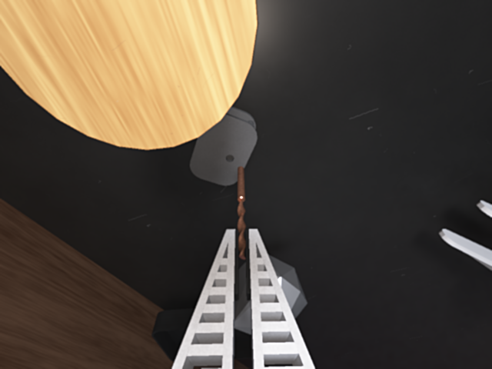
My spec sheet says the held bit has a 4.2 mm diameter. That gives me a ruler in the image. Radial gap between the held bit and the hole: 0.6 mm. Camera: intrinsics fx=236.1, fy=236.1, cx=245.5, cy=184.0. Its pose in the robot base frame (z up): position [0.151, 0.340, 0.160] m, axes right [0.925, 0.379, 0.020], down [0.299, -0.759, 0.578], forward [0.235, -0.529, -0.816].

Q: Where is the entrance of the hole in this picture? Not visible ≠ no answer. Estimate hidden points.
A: (229, 158)
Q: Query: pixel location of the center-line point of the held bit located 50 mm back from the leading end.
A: (241, 227)
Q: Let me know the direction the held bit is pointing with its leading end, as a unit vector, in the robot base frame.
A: [-0.04, 0.08, -1.00]
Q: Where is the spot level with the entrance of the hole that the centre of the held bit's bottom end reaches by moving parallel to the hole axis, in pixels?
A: (240, 164)
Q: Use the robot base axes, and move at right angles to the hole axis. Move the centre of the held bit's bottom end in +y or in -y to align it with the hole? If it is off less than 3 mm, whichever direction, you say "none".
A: none
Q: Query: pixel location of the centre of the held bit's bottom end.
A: (240, 168)
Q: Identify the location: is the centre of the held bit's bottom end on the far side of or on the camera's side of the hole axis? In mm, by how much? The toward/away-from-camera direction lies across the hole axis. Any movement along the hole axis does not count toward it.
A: far side, 4 mm
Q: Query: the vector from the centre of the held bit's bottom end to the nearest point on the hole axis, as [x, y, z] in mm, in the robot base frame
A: [-8.4, 1.5, 0.0]
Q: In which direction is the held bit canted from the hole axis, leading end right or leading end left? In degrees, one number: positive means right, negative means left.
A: -1
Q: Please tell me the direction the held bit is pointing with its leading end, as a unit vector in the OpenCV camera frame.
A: [-0.03, -0.65, 0.76]
